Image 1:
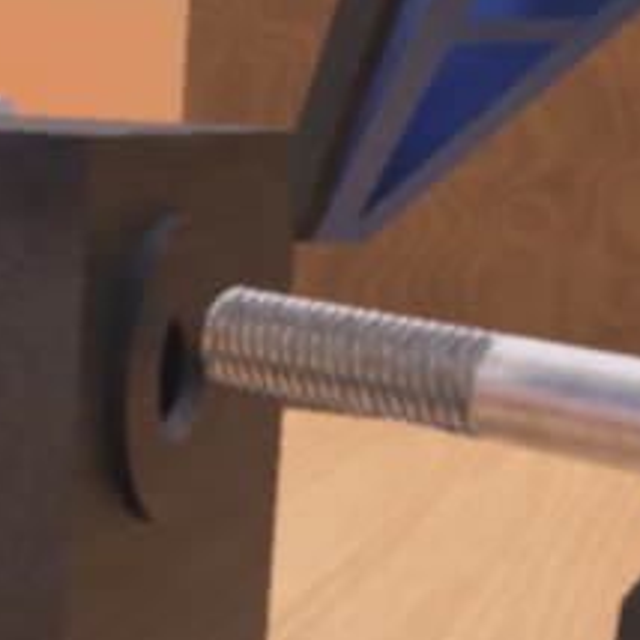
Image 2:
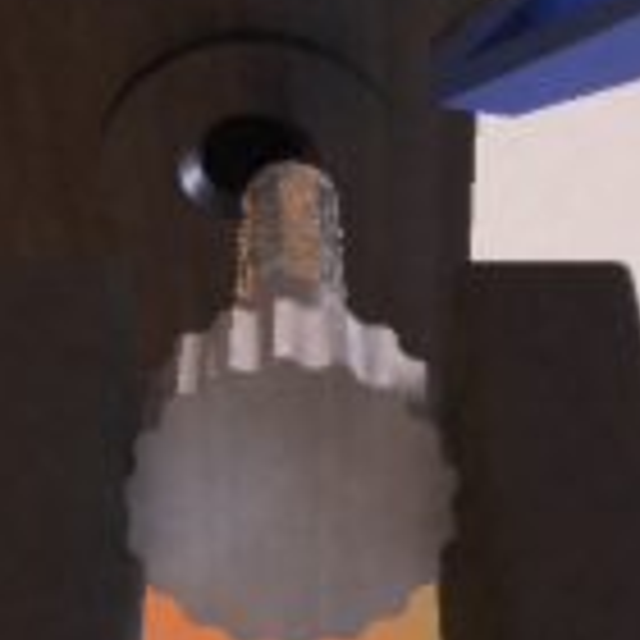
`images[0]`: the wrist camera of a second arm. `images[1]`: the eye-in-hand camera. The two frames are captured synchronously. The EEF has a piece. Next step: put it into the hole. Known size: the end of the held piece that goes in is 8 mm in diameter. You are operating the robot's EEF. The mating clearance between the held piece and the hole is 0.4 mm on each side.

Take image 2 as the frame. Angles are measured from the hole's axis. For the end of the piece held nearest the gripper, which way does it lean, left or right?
left

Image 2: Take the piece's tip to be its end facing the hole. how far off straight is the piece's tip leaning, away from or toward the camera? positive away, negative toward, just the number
+20.4°

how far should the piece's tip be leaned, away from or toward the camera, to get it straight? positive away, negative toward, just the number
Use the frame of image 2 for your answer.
-20.4°

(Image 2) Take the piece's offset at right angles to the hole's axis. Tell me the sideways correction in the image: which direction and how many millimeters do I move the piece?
Left, 3 mm

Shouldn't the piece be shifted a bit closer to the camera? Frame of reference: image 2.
Yes

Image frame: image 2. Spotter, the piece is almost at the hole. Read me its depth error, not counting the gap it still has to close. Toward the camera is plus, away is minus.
-2 mm
